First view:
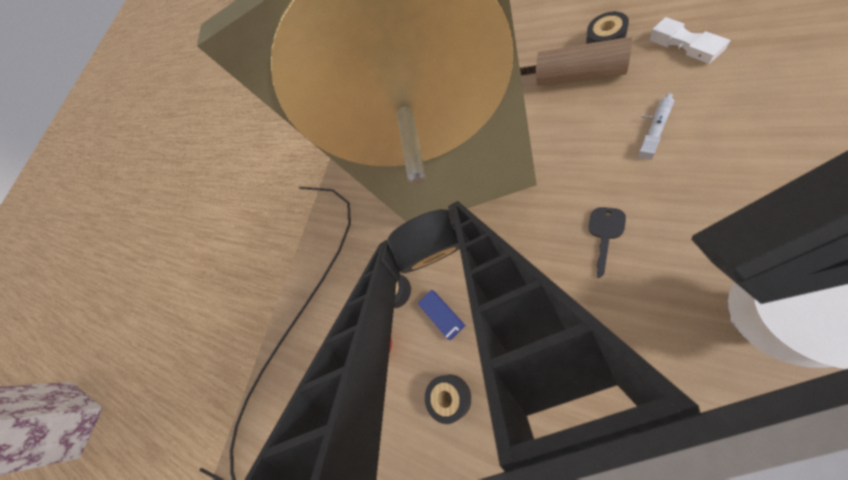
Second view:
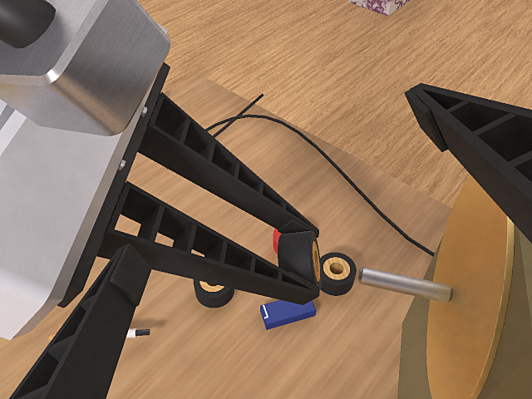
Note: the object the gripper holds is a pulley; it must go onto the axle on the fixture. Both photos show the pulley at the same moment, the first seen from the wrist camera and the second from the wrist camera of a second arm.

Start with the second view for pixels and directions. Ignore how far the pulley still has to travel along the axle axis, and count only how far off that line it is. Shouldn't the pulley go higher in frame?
No
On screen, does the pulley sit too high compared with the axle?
Yes
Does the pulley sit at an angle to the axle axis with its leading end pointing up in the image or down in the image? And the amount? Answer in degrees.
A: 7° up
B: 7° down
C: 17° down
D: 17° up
D
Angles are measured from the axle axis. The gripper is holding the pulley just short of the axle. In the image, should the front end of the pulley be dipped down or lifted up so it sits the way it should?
down
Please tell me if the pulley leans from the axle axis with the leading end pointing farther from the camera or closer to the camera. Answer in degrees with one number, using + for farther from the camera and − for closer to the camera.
-7
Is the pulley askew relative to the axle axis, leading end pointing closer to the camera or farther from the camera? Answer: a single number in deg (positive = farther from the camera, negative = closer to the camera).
-7
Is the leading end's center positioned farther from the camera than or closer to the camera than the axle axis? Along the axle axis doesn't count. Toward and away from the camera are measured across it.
farther
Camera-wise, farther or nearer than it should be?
Farther
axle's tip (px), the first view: [417, 181]
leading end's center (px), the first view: [418, 225]
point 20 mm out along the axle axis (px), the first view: [424, 218]
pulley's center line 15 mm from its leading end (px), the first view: [432, 255]
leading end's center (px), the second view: [316, 261]
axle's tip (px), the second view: [358, 274]
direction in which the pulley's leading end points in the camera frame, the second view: [0.96, -0.13, -0.23]
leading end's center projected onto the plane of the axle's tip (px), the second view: [359, 270]
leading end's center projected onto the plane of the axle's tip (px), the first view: [411, 185]
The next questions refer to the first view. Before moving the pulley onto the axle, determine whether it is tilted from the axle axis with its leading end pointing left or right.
left
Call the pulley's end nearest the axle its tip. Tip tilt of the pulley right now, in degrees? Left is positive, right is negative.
+15°
